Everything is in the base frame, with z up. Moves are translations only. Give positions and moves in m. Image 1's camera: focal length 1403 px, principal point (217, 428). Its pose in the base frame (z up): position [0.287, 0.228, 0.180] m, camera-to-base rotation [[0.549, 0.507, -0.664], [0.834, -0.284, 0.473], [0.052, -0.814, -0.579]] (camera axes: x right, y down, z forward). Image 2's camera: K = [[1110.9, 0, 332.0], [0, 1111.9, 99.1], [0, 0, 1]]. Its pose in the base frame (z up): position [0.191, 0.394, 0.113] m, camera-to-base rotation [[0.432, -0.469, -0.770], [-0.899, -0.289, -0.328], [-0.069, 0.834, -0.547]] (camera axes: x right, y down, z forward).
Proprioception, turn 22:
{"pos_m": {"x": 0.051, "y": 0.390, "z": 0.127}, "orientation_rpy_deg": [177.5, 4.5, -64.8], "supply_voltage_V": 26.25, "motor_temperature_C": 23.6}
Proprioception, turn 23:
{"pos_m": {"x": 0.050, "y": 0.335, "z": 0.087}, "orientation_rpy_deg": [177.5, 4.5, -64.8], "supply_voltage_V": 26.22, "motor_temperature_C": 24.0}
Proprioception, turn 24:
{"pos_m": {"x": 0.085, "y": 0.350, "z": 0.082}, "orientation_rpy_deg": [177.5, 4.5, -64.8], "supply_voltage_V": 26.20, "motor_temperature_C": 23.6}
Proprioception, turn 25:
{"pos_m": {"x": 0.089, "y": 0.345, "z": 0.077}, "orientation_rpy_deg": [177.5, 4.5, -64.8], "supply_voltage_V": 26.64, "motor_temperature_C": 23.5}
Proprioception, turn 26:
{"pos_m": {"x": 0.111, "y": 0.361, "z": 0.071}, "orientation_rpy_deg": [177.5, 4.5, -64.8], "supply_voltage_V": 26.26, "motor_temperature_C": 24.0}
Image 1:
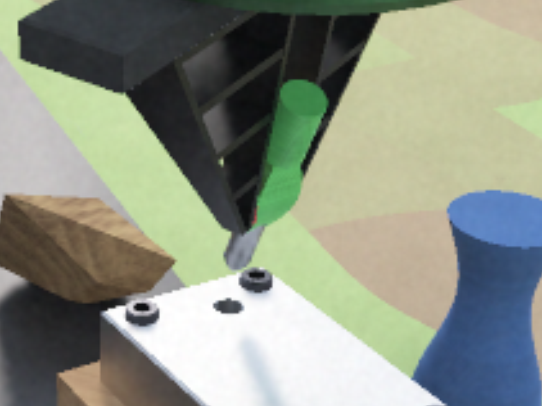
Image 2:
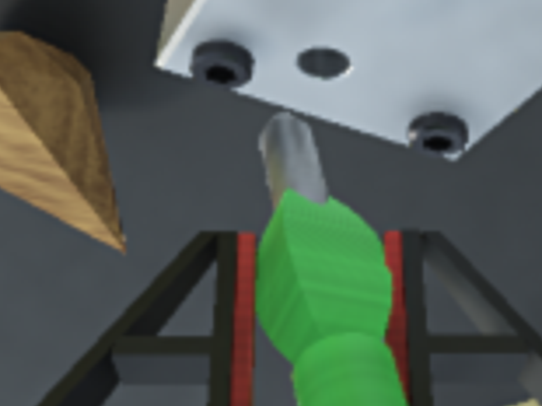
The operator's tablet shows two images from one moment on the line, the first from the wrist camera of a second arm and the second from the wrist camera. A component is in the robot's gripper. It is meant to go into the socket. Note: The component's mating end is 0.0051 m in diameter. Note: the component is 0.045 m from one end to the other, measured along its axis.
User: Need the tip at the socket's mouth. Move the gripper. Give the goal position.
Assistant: {"x": 0.114, "y": 0.358, "z": 0.064}
